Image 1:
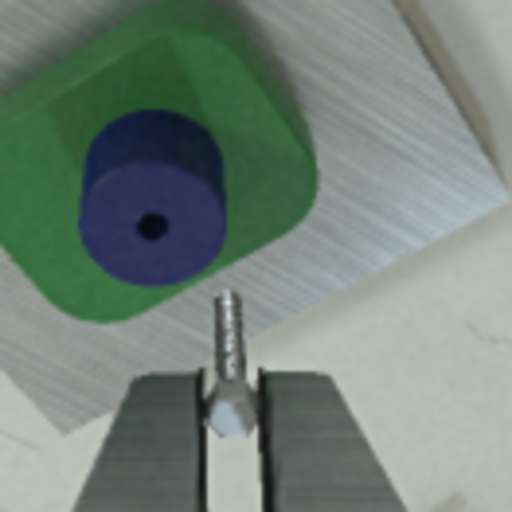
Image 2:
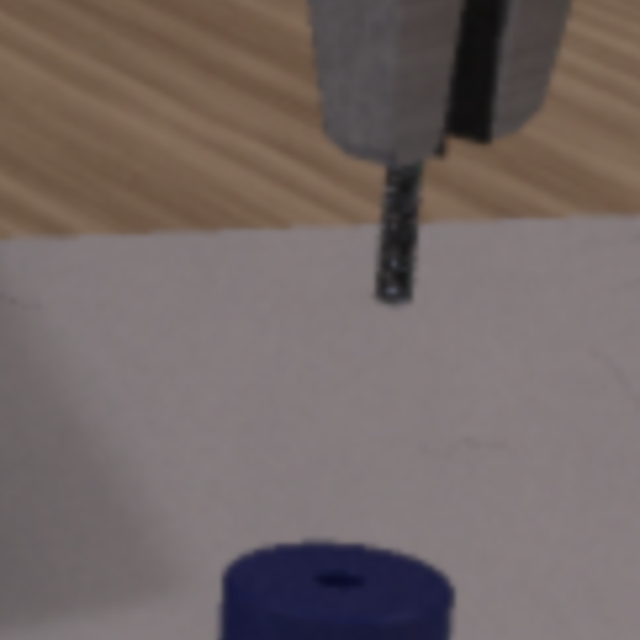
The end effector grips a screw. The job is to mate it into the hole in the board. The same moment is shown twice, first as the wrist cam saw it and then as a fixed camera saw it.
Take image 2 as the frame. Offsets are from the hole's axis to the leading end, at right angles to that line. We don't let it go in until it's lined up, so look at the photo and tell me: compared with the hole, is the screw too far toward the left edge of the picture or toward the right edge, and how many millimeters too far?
Toward the right edge, 2 mm

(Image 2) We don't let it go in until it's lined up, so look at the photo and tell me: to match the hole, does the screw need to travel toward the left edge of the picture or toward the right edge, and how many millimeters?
Toward the left edge, 2 mm

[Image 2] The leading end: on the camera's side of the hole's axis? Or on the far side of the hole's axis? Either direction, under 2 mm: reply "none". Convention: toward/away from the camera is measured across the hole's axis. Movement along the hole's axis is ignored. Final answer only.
far side

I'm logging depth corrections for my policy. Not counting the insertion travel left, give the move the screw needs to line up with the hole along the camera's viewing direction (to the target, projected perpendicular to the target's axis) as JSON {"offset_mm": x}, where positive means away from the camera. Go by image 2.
{"offset_mm": -8}

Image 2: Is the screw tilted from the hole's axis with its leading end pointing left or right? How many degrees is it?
0°
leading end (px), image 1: (227,300)
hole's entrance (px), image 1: (152,227)
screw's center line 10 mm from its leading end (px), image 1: (230,358)
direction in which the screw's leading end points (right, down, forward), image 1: [0.01, -0.62, 0.79]
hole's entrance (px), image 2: (338,578)
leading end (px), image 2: (393,300)
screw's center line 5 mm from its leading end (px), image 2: (398,233)
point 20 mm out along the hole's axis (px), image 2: (360,312)
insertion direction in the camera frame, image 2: [-0.04, 0.92, 0.40]
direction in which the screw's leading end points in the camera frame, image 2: [-0.04, 0.92, 0.40]
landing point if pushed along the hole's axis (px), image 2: (373,545)
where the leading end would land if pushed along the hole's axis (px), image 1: (223,206)

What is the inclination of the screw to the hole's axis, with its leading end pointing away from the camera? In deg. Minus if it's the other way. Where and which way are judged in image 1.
0
